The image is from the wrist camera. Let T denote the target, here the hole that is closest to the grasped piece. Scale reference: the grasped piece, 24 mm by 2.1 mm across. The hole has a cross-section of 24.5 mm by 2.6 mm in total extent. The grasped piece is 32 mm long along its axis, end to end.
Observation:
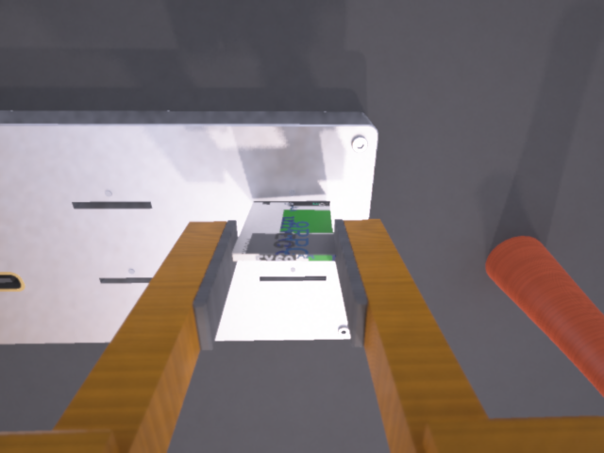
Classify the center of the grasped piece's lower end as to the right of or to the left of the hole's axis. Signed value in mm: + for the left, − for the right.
+0.2

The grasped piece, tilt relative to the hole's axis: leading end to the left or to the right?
right

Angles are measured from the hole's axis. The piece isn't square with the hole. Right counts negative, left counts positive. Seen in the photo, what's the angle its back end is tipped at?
3°

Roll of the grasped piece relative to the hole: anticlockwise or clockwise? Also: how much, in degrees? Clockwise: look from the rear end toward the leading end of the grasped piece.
0 degrees

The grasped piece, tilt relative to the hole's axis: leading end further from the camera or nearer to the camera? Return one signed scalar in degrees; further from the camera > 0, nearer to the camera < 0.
+4

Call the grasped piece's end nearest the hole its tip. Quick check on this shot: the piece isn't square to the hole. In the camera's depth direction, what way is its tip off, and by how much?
Away from the camera, 4°
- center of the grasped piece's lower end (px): [291, 205]
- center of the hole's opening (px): [292, 204]
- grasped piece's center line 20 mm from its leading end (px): [287, 234]
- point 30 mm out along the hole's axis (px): [291, 258]
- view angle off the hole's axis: 26 degrees
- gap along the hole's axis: 2.6 mm
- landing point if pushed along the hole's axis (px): [291, 201]
